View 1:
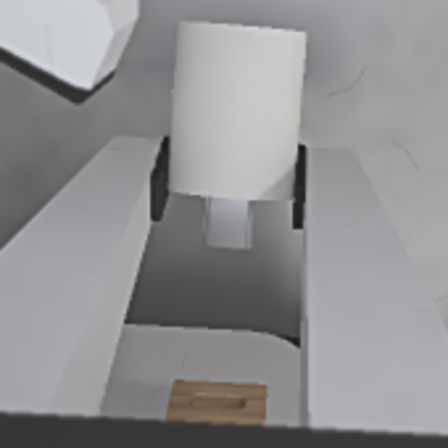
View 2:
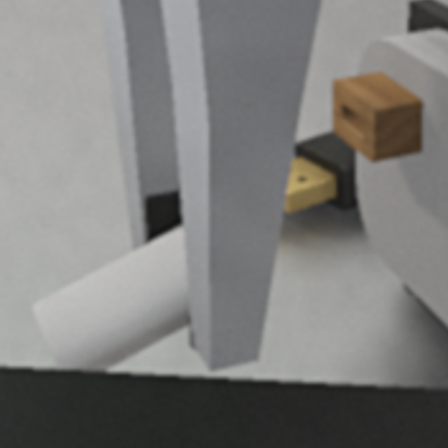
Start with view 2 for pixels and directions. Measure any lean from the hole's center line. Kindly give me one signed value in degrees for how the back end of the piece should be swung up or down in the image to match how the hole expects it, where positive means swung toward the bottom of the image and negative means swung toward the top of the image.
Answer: -16°

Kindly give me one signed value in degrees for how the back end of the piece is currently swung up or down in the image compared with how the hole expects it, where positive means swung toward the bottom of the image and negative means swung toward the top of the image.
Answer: +16°

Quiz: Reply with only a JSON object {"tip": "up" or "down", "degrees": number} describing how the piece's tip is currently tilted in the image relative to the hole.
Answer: {"tip": "up", "degrees": 16}

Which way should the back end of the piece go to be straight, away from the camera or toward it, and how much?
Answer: Toward the camera, 10 degrees.

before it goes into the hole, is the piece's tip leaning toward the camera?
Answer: yes

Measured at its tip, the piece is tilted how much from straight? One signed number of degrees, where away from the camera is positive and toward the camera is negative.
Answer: -10°

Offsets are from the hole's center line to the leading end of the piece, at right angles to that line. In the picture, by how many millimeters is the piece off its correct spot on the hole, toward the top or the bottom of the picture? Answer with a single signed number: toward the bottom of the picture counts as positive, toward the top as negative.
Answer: +14 mm

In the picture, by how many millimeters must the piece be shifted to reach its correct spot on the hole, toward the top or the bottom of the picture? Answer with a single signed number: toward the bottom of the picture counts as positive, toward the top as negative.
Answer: -14 mm

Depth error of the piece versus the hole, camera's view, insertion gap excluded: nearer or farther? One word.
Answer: farther

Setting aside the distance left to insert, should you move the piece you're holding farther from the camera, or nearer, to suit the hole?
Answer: Nearer
